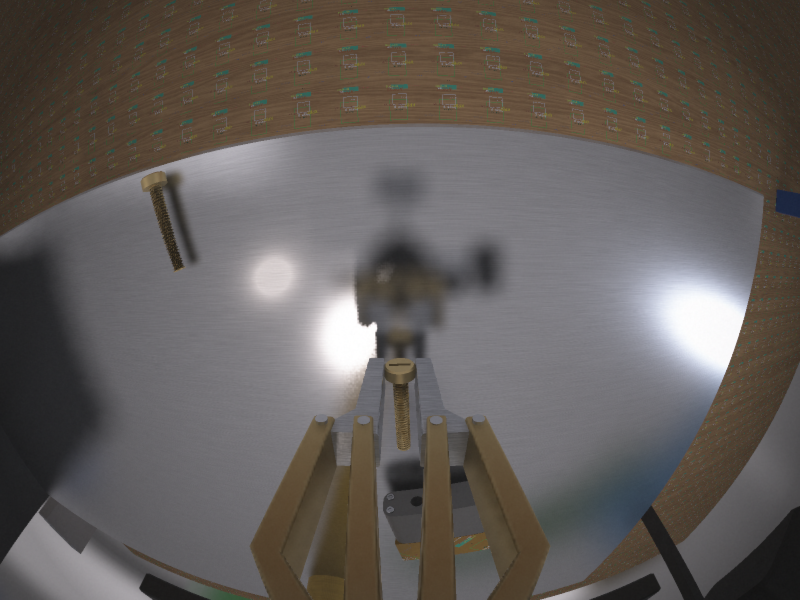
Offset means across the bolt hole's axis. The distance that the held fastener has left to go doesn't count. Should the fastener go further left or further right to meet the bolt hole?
left
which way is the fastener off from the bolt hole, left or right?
right
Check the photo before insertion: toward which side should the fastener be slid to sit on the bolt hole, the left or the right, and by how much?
The left, 1.5 mm
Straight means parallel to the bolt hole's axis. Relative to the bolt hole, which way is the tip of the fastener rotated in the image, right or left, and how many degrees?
Left, 8 degrees
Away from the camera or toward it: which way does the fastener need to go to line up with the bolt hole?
away
